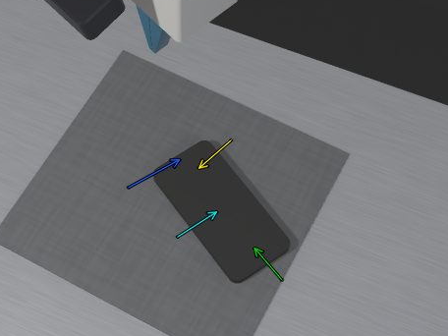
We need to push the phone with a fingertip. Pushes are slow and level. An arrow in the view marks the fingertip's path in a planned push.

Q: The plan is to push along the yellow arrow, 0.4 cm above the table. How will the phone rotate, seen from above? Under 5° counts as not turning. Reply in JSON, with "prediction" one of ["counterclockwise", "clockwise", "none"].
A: {"prediction": "counterclockwise"}
